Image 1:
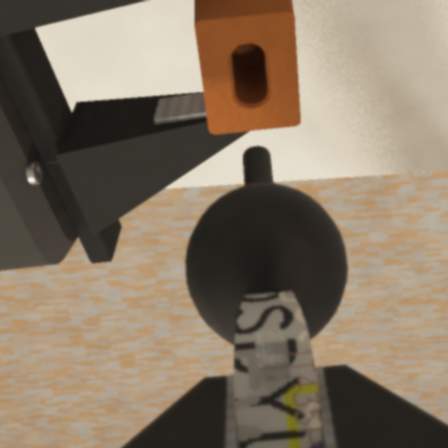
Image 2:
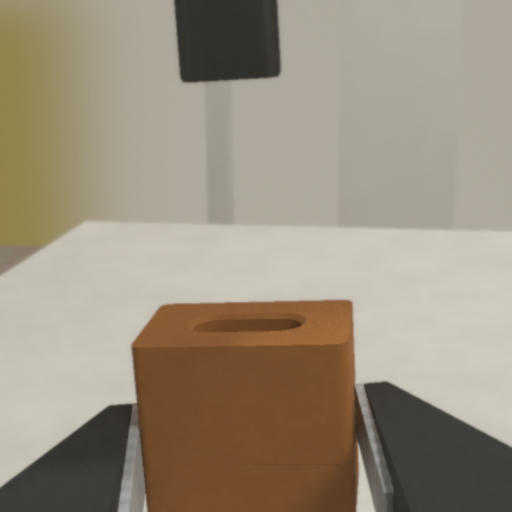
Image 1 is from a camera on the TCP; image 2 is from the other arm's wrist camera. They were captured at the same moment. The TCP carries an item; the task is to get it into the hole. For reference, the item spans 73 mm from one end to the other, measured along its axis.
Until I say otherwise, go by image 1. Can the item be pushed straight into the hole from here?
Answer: Yes. It's lined up and straight, so push it straight in.
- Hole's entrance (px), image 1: [249, 76]
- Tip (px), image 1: [258, 172]
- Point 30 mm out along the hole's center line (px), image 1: [258, 173]
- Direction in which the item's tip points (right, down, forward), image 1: [-0.05, -0.69, 0.72]
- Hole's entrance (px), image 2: [246, 322]
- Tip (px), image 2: [230, 79]
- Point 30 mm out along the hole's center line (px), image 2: [230, 77]
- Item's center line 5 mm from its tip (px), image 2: [227, 35]
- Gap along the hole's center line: 30 mm
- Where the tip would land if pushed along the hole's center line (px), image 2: [246, 322]
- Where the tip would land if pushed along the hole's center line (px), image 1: [249, 76]
